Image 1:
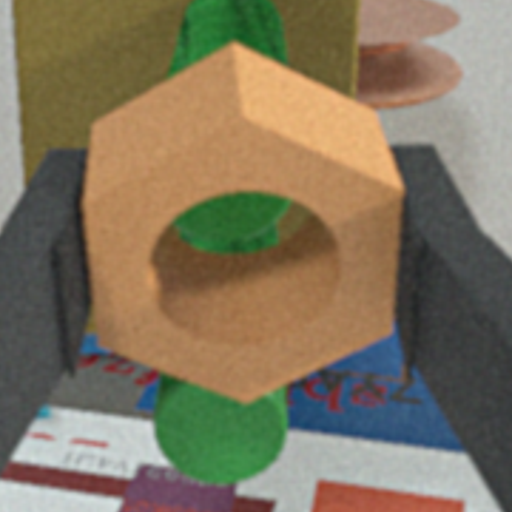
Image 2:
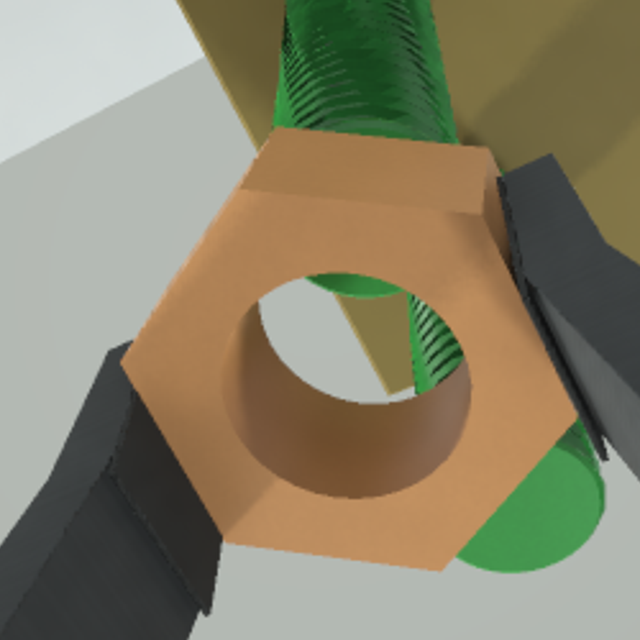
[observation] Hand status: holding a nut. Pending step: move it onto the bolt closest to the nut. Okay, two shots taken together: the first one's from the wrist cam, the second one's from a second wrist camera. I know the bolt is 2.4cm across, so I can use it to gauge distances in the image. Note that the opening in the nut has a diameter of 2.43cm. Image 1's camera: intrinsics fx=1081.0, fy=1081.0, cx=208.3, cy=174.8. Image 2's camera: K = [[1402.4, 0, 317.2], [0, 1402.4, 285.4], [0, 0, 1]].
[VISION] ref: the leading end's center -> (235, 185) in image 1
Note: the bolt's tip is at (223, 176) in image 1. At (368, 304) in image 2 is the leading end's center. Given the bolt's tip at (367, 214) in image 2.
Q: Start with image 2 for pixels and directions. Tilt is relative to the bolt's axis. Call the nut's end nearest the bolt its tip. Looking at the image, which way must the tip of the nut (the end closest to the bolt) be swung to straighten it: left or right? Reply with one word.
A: left

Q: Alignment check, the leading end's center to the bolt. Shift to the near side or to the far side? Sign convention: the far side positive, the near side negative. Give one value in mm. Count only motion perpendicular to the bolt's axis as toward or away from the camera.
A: -4.6

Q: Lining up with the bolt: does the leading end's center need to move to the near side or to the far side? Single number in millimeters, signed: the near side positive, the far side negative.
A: 4.6

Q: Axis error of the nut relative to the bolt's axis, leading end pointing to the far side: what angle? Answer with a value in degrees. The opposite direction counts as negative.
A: 7

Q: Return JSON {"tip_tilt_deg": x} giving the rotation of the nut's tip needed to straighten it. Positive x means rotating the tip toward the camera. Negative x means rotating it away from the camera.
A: {"tip_tilt_deg": 7}
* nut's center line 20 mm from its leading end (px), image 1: (244, 270)
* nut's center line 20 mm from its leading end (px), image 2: (345, 387)
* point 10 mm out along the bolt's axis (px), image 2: (368, 255)
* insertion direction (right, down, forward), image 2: [0.01, -0.49, 0.87]
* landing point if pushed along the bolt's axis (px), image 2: (365, 249)
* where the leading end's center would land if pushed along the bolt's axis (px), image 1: (236, 152)

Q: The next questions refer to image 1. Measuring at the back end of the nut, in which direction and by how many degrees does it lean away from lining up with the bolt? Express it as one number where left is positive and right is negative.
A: -4°

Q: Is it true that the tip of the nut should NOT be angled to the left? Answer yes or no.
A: yes
